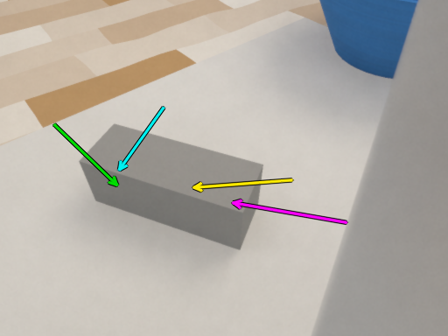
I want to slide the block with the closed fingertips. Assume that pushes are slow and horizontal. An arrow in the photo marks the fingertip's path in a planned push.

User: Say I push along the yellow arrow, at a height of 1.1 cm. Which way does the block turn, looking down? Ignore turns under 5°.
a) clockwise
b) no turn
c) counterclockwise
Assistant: a
